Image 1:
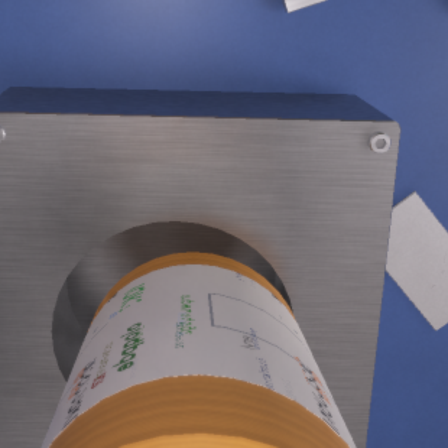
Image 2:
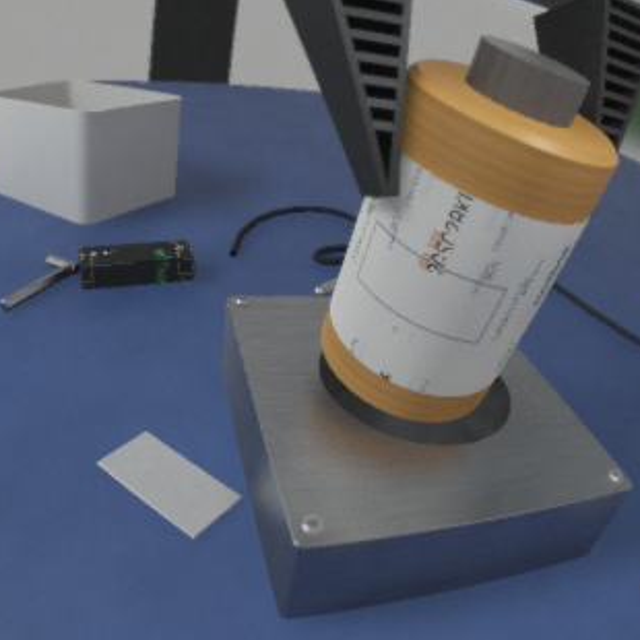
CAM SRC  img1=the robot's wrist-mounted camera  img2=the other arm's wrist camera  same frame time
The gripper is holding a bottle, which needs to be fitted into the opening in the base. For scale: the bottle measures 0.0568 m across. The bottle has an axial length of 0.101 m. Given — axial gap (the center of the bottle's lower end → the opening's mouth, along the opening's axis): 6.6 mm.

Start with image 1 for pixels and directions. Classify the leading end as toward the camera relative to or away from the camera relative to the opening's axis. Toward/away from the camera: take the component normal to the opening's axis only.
away
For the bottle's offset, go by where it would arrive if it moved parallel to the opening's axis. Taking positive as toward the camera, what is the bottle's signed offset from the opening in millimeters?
-3 mm
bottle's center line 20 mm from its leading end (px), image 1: [195, 394]
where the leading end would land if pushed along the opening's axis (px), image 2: [399, 374]
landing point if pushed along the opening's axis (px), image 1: [192, 342]
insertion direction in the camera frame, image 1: [0.00, -0.22, 0.98]
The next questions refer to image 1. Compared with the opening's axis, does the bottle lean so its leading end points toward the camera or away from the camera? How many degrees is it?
11° away
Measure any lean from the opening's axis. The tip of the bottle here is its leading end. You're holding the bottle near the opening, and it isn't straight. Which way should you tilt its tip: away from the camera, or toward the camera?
toward
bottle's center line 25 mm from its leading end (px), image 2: [432, 298]
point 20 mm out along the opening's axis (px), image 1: [174, 382]
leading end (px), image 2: [404, 357]
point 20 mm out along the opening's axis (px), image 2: [432, 326]
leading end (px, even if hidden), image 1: [193, 357]
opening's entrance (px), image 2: [417, 377]
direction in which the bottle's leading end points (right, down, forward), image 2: [-0.23, 0.71, 0.67]
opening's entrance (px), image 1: [173, 334]
